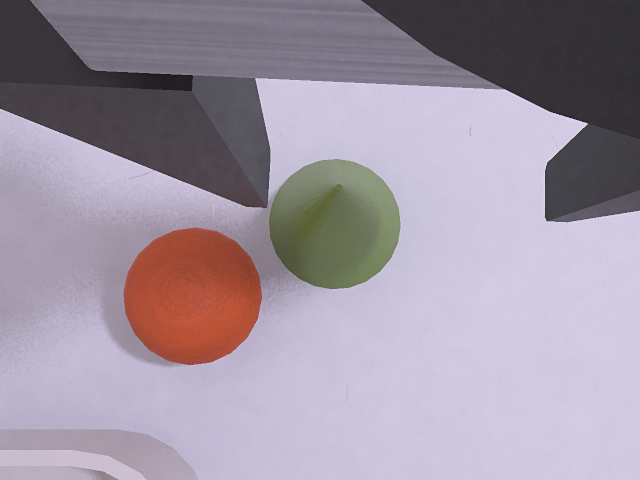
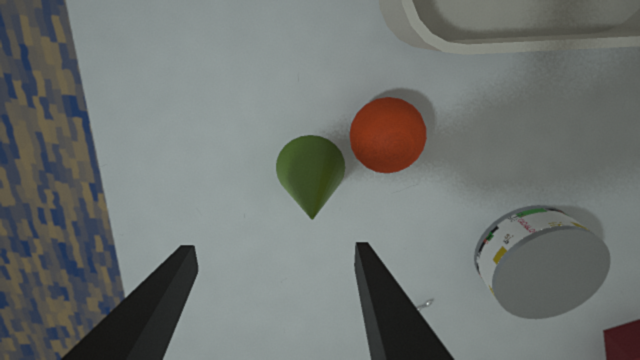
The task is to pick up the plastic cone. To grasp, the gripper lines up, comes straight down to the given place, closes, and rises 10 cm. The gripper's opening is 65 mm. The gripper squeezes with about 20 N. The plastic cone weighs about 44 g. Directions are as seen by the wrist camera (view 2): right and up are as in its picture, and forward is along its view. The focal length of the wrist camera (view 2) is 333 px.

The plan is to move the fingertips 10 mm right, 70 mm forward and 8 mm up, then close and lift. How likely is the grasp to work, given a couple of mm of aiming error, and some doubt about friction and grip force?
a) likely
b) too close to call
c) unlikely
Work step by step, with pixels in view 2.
Open fingertips: [255, 217] and [359, 215]
Their height above the table: 46 mm
Way in: clear.
The fingers overlap it by 8 mm from their tips.
They only catch its edge, so the first finger pushes it aside.
Answer: c

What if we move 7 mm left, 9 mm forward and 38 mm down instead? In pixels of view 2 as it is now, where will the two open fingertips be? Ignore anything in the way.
[187, 339] and [336, 334]

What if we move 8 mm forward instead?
[203, 251] and [352, 249]

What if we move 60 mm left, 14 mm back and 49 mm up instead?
[19, 132] and [198, 131]

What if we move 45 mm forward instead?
[227, 237] and [346, 235]
